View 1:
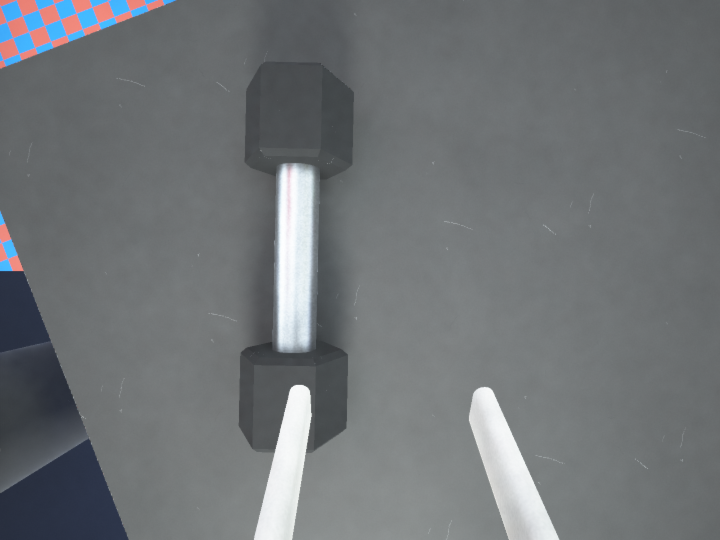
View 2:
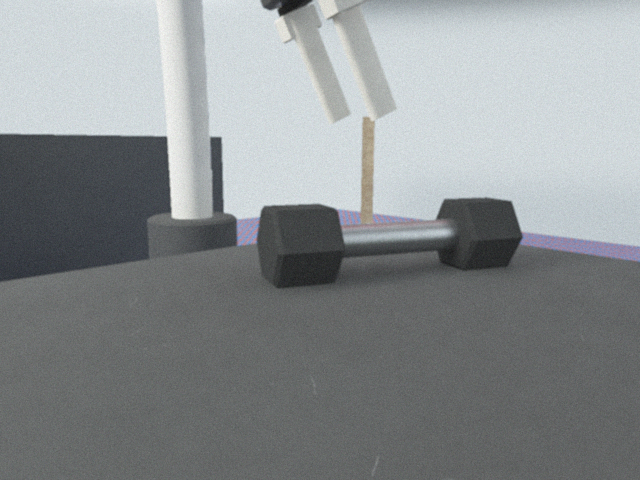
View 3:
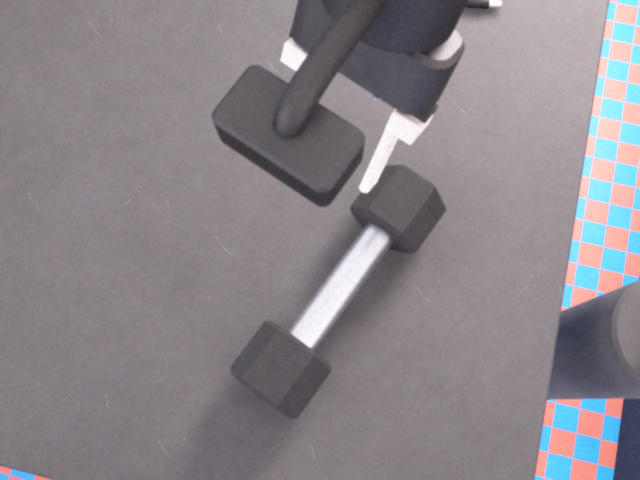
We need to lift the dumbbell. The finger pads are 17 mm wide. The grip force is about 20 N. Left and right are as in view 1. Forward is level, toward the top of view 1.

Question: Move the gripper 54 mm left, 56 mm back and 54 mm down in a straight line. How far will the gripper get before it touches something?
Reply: All the way
